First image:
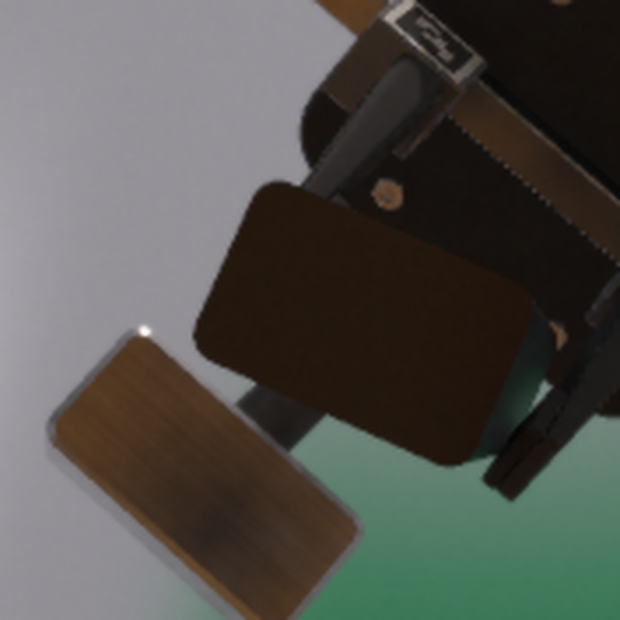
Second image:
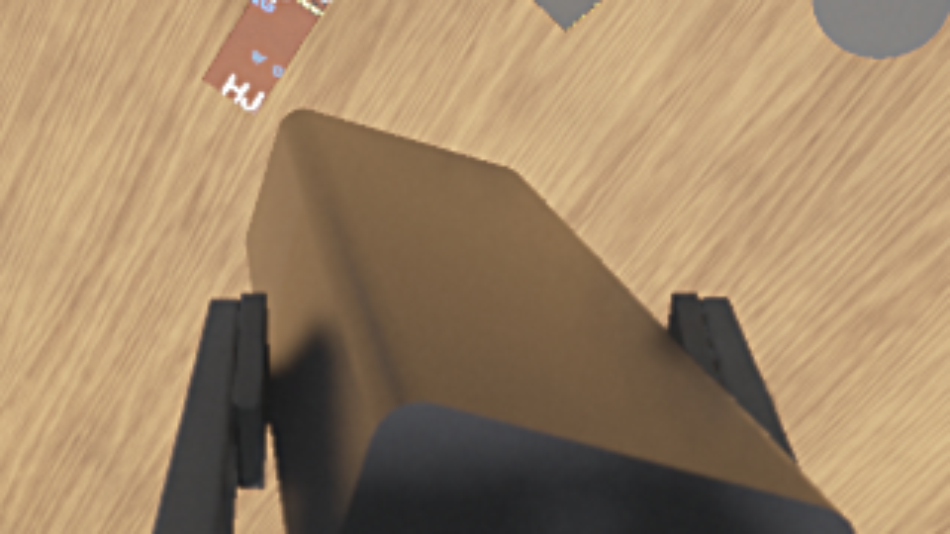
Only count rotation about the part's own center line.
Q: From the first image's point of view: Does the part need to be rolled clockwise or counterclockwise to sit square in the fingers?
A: Clockwise

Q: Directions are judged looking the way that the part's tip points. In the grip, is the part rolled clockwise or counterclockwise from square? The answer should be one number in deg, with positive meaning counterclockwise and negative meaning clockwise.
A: -17
